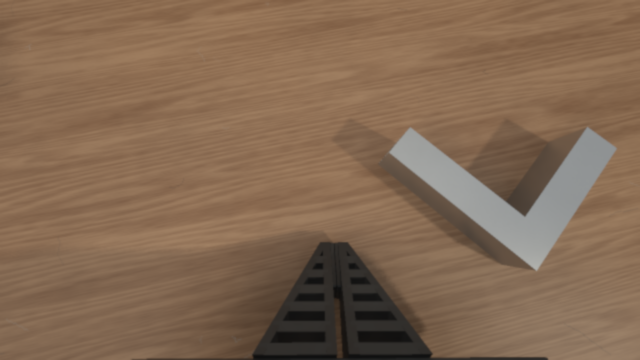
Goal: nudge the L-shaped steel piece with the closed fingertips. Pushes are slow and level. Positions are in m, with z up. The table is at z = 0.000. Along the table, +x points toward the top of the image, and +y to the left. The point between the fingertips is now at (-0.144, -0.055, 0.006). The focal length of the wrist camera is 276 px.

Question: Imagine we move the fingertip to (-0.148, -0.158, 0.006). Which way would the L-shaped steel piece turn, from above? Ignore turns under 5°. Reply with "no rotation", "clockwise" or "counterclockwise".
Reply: counterclockwise

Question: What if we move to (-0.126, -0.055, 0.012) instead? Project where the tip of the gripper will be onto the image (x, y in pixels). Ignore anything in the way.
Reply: (334, 209)

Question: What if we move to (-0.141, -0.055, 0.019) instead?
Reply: (335, 244)
